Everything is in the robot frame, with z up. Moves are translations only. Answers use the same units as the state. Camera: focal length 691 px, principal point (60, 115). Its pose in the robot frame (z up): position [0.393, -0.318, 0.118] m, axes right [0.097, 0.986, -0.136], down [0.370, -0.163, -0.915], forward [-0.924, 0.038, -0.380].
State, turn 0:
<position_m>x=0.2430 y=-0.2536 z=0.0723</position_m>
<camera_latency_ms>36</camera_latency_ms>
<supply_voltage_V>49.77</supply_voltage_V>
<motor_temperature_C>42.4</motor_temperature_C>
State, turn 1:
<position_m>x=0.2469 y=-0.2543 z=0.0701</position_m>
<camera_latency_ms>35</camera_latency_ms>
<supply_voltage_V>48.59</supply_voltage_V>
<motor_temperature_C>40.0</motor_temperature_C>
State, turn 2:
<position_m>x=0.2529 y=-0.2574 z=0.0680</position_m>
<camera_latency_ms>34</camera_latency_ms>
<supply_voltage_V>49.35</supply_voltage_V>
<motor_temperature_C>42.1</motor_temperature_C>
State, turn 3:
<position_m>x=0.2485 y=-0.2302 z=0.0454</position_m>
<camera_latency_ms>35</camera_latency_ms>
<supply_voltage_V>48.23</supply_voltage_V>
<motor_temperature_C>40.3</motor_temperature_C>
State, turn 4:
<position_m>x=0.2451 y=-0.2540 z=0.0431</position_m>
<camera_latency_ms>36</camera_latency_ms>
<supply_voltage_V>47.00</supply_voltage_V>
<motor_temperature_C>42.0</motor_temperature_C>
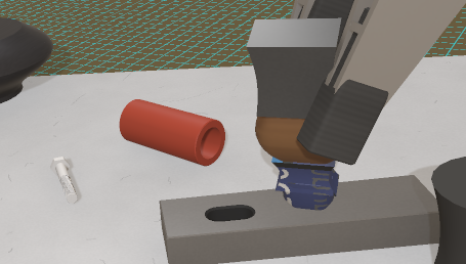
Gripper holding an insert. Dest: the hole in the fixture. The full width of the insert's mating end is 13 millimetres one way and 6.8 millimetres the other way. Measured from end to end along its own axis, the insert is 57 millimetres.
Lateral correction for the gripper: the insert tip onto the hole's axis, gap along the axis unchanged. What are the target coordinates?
x=0.2347 y=-0.2728 z=0.0431
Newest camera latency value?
36 ms
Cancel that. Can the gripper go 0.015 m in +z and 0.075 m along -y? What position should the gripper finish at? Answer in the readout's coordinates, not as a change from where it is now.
x=0.2451 y=-0.3290 z=0.0581
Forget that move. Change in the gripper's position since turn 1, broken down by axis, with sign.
x=-0.0018 y=0.0003 z=-0.0270
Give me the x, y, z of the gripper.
x=0.2451 y=-0.2540 z=0.0431
